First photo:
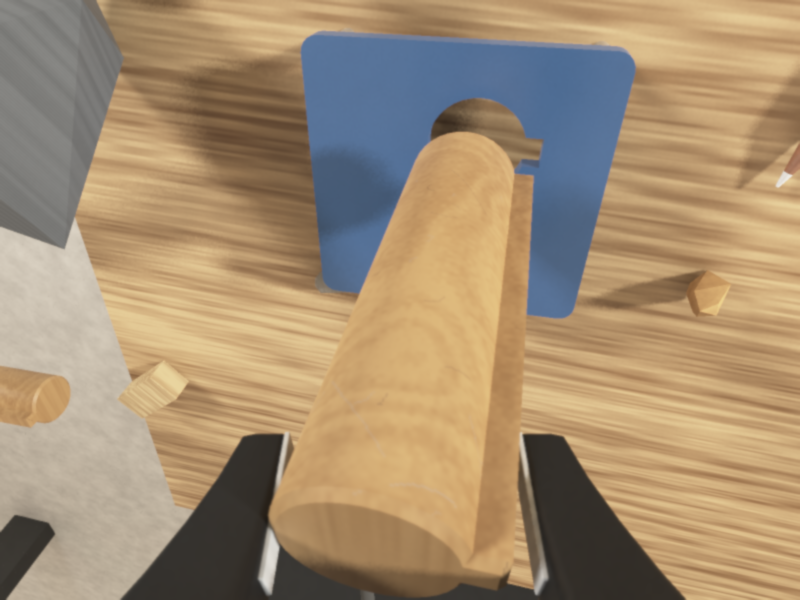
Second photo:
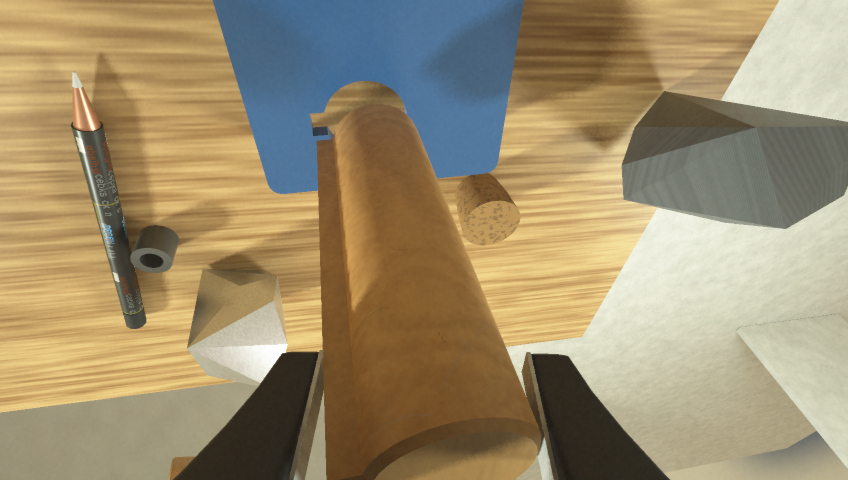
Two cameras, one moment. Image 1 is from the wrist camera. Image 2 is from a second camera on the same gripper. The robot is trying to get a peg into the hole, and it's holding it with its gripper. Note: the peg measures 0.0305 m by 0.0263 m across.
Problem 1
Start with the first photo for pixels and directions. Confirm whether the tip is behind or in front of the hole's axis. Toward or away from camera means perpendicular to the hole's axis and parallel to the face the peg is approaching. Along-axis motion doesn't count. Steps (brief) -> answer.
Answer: The first photo: tip at (463, 178), hole at (475, 148)
The second photo: tip at (376, 143), hole at (366, 120)
Let g be the gap along the axis, d the offset away from the first photo's camera, and s the offset to the right in the first photo
s ≈ -1.4 mm
In the first photo it looks 8.0 mm out along the axis: 0.36 g + 0.93 d + 0.01 s = 8.0
In the second photo it looks 7.0 mm out along the axis: 0.49 g - 0.85 d - 0.19 s = 7.0
Solving: g = 17.2 mm, d = 2.0 mm
Final answer: behind
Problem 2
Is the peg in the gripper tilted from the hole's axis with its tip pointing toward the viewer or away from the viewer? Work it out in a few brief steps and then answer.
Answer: Tip at (463, 178)
50 mm back along its center line: (430, 305)
If it were straight, that would be at (434, 291)
The difference has a component of 15.1 px away from the viewer
At about 4.26 px/mm, that's 15.1 / 4.26 = 3.5 mm
Its tail end leans asin(3.5 / 50) = 4° that way, so its tip points toward the viewer
Final answer: toward
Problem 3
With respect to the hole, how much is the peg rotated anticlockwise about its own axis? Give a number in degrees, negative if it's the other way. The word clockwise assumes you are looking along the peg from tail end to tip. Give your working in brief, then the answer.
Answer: Across its tip, its midline runs from (409, 173) to (518, 184)
Matched to the hole, that would run from (409, 173) to (518, 184)
So it's rolled about 0°
Final answer: 0
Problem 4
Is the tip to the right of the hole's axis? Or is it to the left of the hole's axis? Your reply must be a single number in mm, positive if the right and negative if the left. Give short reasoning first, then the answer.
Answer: Tip at (463, 178), hole at (475, 148)
Gap along the axis ≈ 17.1 mm
Pushed straight in, it lands at (469, 153)
Its miss has a component of 5.0 px to the left
Scale that way ≈ 3.55 px/mm
Offset = 5.0 / 3.55 = 1.4 mm
Final answer: -1.4
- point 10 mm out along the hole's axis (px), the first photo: (472, 162)
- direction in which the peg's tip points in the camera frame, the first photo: [0.21, -0.64, 0.74]
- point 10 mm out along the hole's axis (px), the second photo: (368, 136)
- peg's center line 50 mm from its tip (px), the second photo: (402, 252)
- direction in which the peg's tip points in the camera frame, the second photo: [-0.20, -0.64, 0.74]
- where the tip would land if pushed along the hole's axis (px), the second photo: (370, 115)
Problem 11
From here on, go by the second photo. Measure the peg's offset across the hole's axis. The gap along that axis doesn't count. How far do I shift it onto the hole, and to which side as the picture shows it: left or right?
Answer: 1.8 mm to the left
